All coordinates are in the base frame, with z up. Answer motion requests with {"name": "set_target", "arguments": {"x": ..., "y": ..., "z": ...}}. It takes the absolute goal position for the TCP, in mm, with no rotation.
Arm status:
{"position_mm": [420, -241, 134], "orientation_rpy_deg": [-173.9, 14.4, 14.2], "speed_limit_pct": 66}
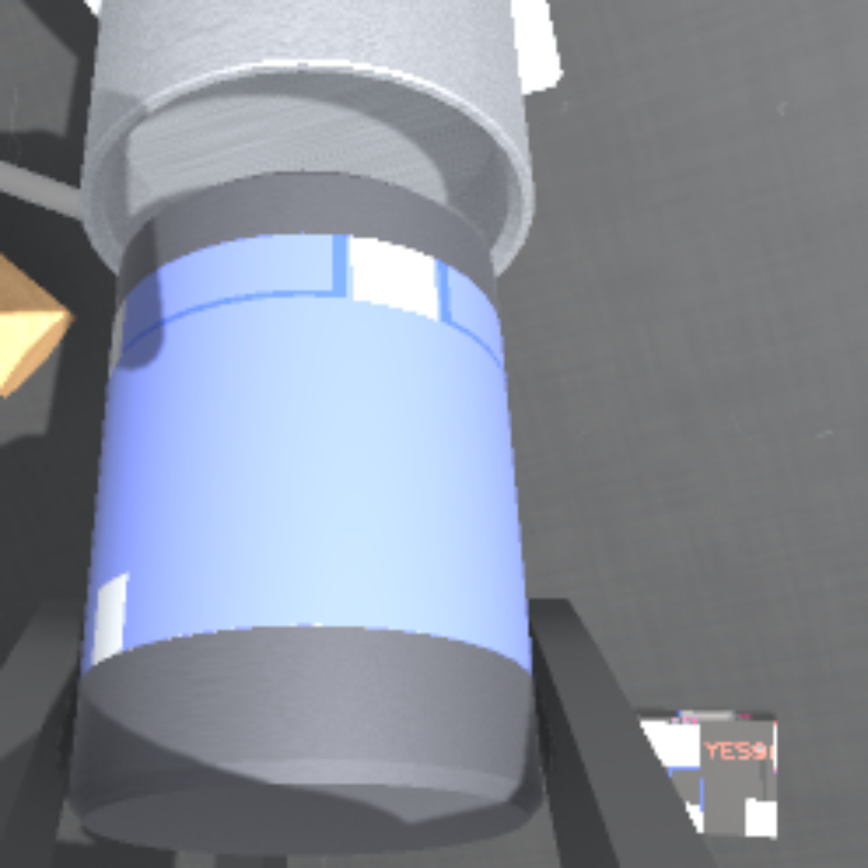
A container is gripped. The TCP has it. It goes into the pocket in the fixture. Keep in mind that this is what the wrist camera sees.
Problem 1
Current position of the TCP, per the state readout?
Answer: [420, -241, 134]
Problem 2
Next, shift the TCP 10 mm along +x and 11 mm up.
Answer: {"name": "set_target", "arguments": {"x": 430, "y": -241, "z": 145}}
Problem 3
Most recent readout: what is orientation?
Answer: [-173.9, 14.4, 14.2]
